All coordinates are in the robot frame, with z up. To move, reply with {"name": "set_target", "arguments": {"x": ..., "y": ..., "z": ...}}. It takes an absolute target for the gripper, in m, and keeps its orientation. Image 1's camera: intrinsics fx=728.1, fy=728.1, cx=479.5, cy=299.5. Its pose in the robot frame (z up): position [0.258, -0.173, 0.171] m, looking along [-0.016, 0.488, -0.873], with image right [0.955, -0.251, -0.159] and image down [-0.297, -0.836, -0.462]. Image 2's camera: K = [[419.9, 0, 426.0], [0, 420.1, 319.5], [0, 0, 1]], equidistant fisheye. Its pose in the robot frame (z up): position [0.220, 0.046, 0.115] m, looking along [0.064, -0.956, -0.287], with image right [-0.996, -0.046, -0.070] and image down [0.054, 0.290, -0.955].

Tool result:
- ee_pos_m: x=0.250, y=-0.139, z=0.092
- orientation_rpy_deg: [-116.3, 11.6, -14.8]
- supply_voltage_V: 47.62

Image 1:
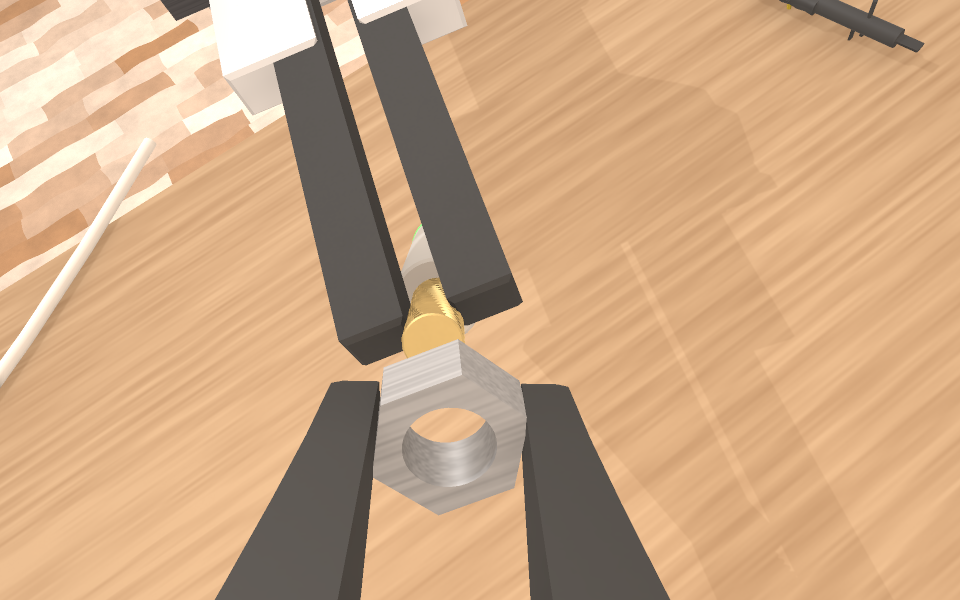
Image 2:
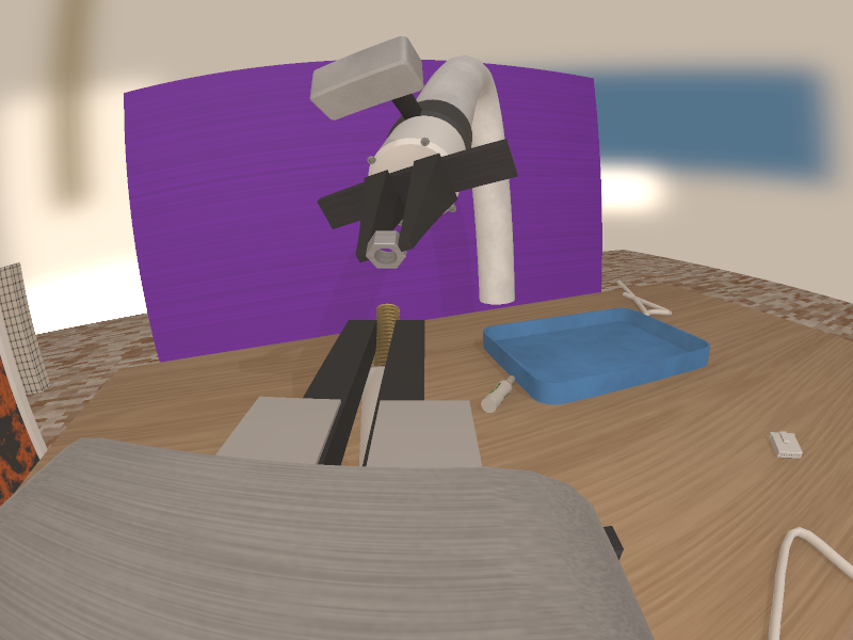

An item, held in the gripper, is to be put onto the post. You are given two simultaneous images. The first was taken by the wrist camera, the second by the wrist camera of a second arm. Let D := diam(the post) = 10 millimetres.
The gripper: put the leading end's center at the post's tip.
{"name": "set_target", "arguments": {"x": 0.248, "y": -0.120, "z": 0.073}}
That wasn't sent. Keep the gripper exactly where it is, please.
{"name": "set_target", "arguments": {"x": 0.250, "y": -0.139, "z": 0.092}}
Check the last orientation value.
[-116.3, 11.6, -14.8]
